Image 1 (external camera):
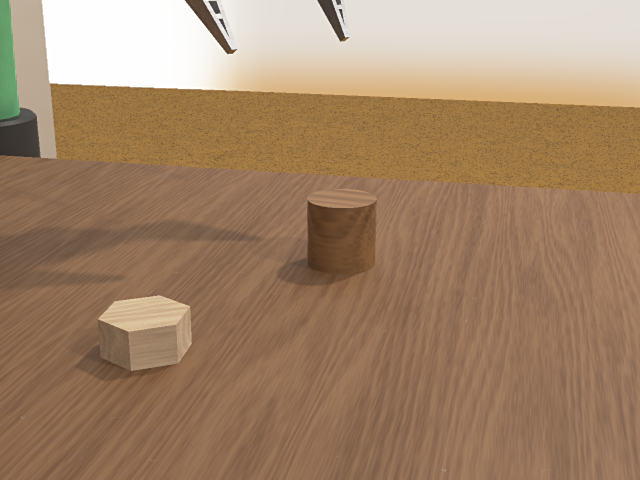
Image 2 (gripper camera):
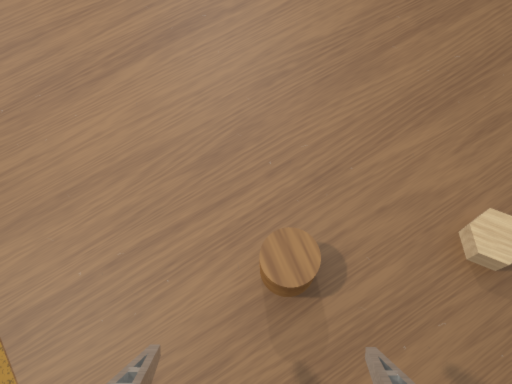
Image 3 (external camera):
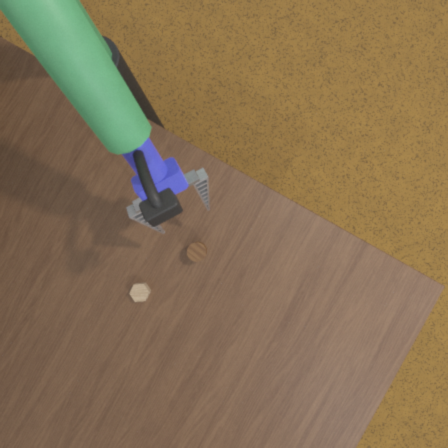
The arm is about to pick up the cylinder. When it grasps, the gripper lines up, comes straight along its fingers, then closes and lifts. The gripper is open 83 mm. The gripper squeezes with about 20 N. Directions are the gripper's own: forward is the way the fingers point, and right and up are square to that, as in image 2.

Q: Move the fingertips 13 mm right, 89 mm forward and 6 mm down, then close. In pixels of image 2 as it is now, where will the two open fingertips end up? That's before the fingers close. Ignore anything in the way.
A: (217, 275) and (353, 276)

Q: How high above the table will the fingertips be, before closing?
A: 36 mm

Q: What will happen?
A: It slips out of the fingers as they lift.

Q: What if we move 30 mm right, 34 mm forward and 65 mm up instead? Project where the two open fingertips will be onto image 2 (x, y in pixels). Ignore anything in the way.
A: (238, 178) and (423, 179)

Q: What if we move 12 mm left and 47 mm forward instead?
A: (158, 297) and (320, 298)

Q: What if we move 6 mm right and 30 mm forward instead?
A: (186, 314) and (362, 316)

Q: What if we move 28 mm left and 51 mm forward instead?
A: (129, 293) and (288, 295)

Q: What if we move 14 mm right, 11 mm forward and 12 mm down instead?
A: (200, 359) and (390, 362)
